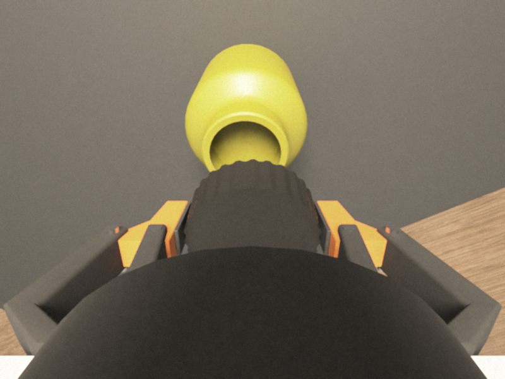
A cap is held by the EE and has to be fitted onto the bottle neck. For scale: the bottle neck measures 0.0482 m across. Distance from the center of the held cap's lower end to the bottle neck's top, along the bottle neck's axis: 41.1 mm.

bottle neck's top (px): (245, 154)
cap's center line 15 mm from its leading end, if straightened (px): (252, 235)
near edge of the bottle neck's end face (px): (245, 114)
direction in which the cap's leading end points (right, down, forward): [0.00, -0.60, 0.80]

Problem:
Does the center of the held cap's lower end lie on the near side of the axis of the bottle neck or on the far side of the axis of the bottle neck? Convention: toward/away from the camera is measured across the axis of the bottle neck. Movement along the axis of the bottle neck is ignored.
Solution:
far side
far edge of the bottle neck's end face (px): (244, 188)
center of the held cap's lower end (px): (252, 211)
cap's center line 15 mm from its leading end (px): (252, 235)
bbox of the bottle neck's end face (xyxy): [203, 114, 287, 188]

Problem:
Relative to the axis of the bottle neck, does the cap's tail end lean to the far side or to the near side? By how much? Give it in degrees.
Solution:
0°
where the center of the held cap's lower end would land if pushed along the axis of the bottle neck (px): (252, 163)

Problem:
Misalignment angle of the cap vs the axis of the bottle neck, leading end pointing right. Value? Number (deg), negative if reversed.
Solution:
0
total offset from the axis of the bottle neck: 6.7 mm
